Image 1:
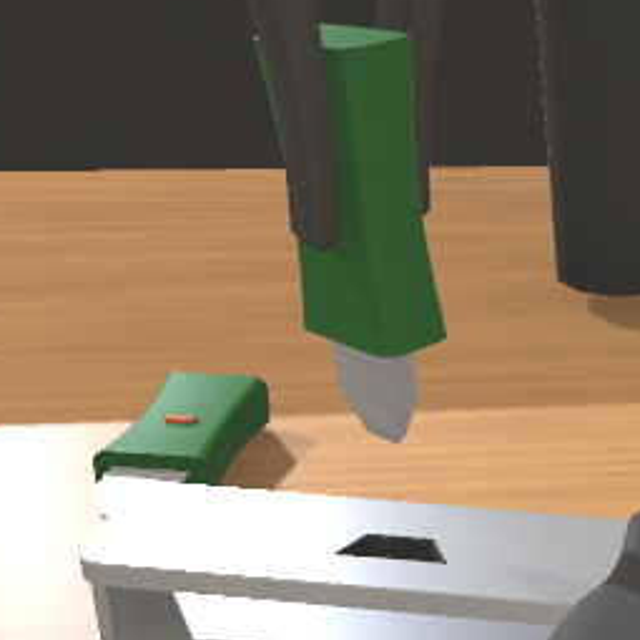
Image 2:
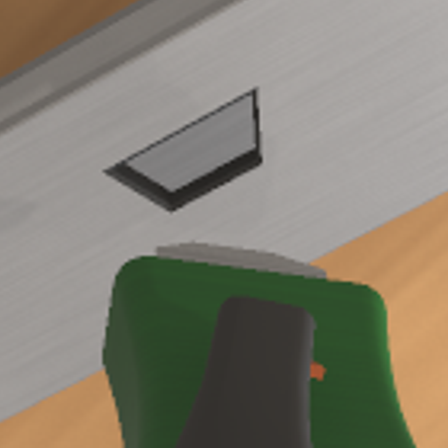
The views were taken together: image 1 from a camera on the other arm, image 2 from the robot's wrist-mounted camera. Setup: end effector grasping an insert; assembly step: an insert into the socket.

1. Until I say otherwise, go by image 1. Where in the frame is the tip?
[389, 435]
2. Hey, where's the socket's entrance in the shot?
[395, 547]
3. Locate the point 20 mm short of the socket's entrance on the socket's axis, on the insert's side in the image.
[391, 456]
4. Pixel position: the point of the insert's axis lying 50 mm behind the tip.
[351, 175]
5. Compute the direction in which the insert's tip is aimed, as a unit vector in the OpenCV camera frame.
[0.07, 0.86, 0.50]
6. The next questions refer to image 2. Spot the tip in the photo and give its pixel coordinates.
[230, 261]
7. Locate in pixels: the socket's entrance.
[197, 159]
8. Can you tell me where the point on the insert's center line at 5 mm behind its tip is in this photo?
[233, 277]
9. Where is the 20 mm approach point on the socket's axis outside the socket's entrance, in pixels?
[193, 224]
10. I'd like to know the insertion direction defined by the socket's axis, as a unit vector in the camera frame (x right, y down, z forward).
[0.05, -0.37, 0.93]
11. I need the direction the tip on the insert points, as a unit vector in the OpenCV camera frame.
[-0.03, -0.31, 0.95]
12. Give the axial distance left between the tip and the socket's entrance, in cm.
2.19 cm
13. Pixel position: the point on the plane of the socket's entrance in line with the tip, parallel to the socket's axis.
[231, 187]
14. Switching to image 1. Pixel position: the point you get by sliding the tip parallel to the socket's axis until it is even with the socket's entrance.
[392, 533]
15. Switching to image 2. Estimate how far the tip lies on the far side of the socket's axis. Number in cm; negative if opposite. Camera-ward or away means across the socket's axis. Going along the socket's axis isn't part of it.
0.37
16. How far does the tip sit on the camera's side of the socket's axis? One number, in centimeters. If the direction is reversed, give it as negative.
-0.37
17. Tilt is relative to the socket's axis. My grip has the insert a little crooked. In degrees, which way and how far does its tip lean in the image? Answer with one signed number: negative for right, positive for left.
4°
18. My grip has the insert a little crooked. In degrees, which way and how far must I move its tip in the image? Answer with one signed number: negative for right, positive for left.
-4°
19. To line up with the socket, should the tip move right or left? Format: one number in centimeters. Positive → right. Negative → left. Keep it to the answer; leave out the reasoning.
-0.45
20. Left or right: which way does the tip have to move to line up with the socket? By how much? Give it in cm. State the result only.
Left, 0.45 cm
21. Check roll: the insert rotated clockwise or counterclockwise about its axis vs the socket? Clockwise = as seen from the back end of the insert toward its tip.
Clockwise
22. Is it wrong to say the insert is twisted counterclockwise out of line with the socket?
Yes
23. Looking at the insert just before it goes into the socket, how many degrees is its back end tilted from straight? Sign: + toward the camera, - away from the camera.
+4°
